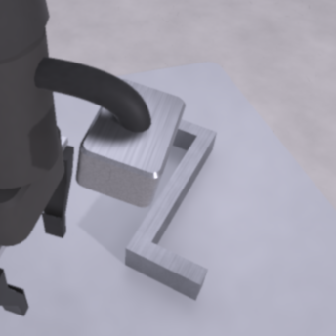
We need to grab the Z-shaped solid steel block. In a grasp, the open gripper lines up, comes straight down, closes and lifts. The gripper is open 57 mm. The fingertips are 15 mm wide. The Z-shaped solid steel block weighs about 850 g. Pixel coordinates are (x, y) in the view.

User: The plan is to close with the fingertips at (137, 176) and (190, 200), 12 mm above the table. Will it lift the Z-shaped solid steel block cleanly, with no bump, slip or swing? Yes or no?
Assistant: Yes
